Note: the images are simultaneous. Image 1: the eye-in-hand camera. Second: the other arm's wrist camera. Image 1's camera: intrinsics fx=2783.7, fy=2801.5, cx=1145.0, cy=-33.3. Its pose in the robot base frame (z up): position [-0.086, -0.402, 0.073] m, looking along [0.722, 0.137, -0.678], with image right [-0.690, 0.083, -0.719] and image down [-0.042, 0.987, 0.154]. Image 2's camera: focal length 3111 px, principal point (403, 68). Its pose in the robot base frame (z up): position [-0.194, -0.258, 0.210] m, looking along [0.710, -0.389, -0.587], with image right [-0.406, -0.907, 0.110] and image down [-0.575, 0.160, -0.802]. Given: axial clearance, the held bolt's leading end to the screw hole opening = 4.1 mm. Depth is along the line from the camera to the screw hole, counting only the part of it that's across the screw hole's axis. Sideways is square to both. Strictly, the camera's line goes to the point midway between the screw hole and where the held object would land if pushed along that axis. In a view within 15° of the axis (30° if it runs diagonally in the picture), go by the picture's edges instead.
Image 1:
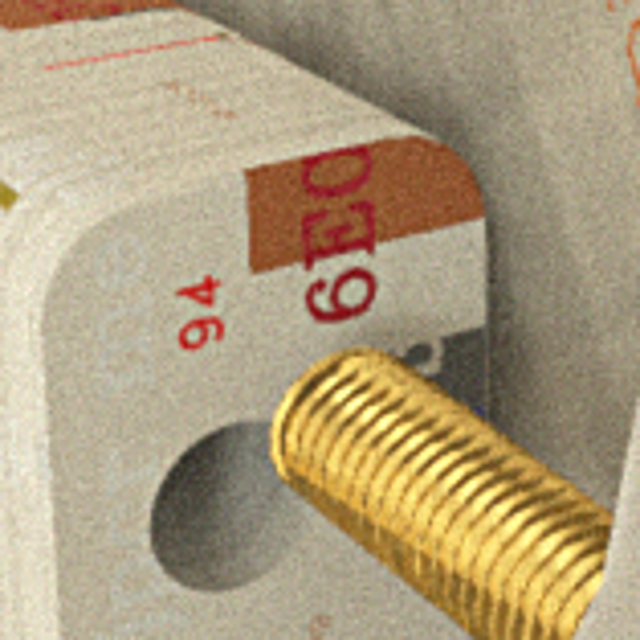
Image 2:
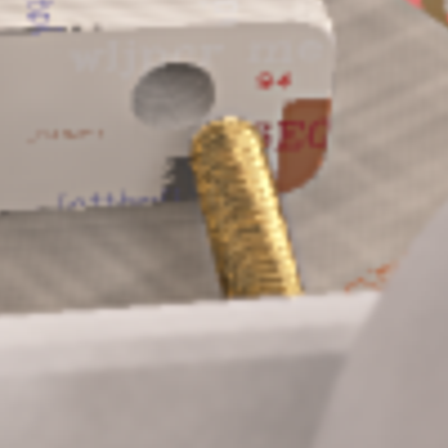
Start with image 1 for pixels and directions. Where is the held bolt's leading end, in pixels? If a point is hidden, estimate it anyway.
(342, 420)

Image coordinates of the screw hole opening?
(236, 506)

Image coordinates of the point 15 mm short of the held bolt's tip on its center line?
(504, 545)

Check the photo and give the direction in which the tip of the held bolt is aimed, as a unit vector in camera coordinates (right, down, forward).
[-0.68, -0.26, 0.68]

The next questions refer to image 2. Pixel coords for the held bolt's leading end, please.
(226, 146)

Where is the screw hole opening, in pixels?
(173, 96)

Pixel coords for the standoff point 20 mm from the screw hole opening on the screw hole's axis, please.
(208, 219)

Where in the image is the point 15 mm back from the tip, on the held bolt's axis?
(248, 237)

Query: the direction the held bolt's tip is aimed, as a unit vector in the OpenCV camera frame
[-0.20, -0.59, 0.79]

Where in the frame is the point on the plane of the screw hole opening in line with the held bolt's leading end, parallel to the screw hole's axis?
(218, 122)

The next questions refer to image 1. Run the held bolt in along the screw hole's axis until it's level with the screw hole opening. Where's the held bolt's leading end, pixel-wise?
(301, 392)

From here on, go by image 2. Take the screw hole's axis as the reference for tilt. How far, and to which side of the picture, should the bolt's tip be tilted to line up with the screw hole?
2° to the left

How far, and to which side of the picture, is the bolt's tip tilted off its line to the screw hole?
2° to the right

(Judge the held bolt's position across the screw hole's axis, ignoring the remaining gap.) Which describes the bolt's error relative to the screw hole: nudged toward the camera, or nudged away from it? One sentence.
It's nudged away from the camera.

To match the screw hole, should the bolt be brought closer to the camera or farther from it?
Closer

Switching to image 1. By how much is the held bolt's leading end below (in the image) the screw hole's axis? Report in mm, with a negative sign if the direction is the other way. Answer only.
-6.1
